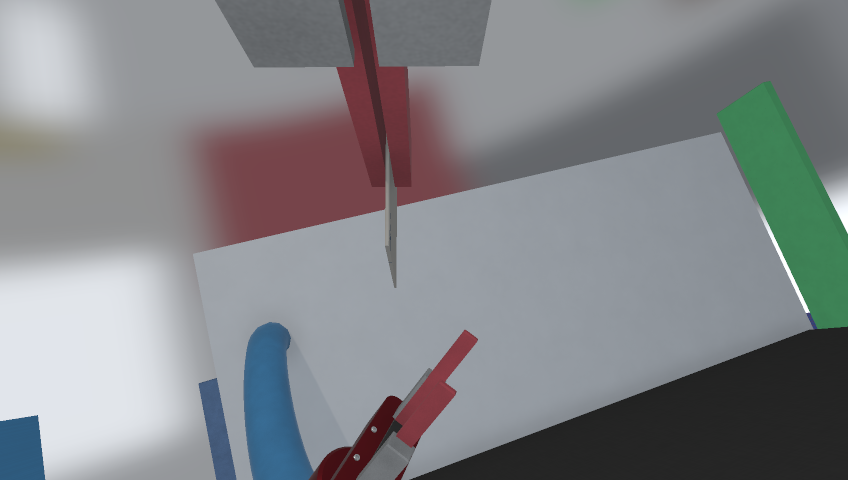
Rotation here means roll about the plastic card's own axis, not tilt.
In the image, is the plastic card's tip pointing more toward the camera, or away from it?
away
